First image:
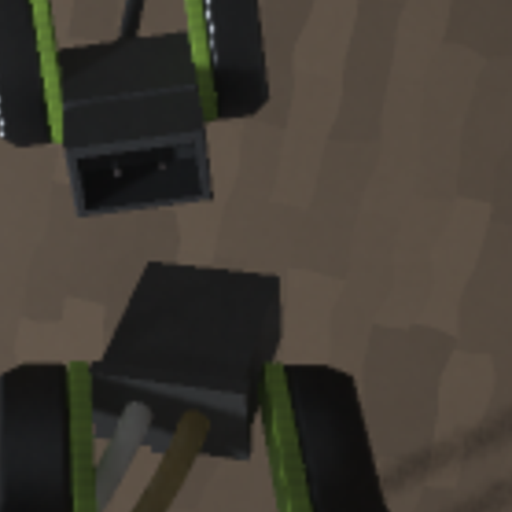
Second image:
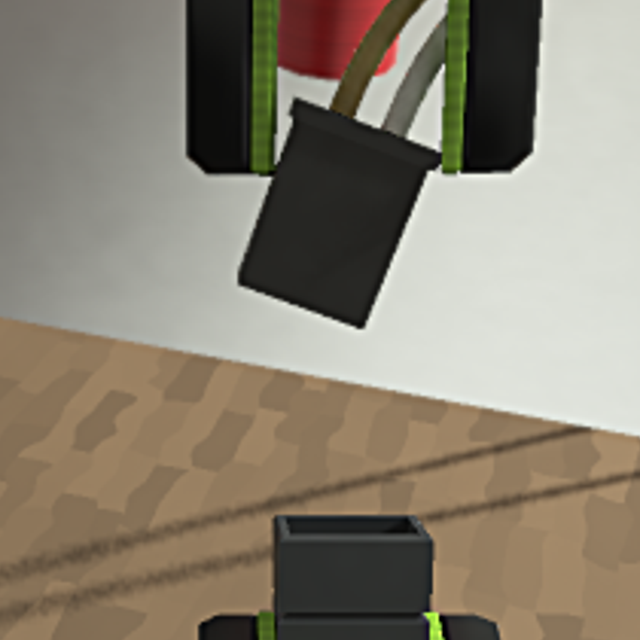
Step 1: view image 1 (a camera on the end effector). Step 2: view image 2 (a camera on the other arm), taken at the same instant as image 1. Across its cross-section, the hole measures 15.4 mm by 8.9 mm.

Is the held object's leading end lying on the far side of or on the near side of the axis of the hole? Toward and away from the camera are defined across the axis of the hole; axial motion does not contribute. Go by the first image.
near side
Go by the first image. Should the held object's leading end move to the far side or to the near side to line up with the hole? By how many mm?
3.5 mm to the far side
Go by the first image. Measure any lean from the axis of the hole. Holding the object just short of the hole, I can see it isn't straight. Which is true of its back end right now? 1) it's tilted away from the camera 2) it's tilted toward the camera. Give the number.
2
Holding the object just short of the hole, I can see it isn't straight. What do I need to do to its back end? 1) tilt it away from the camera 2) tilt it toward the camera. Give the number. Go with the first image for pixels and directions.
1
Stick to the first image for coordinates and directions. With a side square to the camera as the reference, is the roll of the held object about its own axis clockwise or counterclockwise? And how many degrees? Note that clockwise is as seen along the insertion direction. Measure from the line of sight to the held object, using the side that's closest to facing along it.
20° counterclockwise
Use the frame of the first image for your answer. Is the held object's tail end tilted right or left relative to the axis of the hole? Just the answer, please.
left
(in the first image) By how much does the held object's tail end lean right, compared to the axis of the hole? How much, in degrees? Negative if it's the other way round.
-20
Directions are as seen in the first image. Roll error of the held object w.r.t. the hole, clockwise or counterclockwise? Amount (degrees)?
2° clockwise
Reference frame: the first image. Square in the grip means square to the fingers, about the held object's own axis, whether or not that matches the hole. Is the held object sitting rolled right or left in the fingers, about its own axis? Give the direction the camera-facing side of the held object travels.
left
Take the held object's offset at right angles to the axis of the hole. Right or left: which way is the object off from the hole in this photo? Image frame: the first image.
It's off to the right.
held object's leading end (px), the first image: (215, 296)
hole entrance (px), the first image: (140, 177)
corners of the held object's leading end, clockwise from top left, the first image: (148, 259), (280, 274), (282, 334), (154, 318)
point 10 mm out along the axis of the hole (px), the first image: (145, 227)
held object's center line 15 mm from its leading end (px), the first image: (181, 383)
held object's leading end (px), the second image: (298, 301)
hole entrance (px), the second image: (350, 525)
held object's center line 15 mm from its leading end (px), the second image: (348, 172)
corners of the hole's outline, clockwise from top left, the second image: (285, 517), (408, 517), (420, 535), (290, 535)
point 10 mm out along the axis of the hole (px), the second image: (353, 444)
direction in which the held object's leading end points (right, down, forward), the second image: [-0.33, 0.88, 0.34]
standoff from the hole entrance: 27.2 mm
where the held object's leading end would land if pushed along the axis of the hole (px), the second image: (294, 533)
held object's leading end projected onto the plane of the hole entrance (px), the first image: (192, 148)
